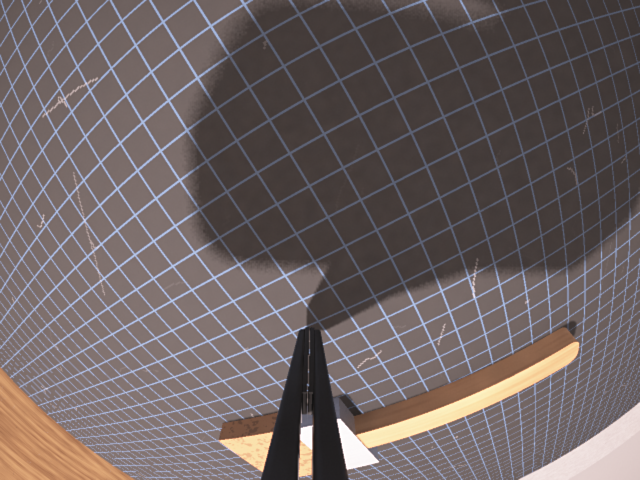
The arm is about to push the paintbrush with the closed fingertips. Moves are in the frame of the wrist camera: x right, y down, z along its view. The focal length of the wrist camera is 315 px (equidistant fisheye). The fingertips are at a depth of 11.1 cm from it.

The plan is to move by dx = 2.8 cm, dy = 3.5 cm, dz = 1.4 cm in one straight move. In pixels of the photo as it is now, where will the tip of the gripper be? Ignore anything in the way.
(375, 400)

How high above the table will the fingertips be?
1.0 cm

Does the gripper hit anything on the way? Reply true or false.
false

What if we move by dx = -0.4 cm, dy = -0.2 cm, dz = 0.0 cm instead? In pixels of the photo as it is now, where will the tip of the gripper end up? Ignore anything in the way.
(299, 332)

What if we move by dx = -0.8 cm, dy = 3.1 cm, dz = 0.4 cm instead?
(291, 406)
